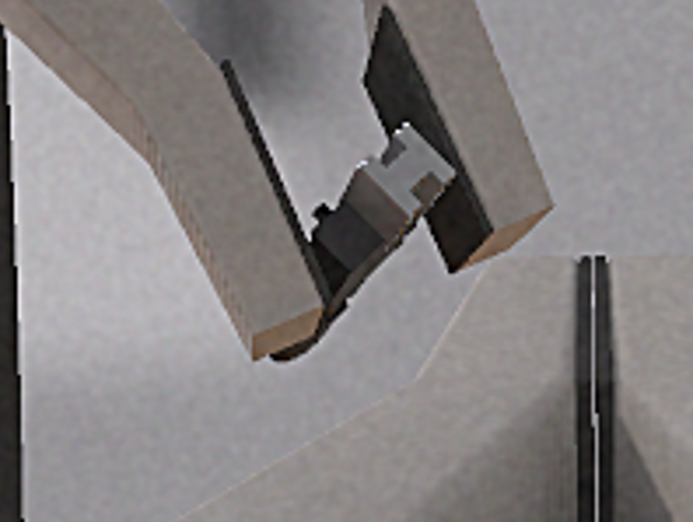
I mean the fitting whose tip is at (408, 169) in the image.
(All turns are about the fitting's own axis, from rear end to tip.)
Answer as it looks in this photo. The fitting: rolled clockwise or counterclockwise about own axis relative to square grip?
Counterclockwise
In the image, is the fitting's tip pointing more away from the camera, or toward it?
Toward
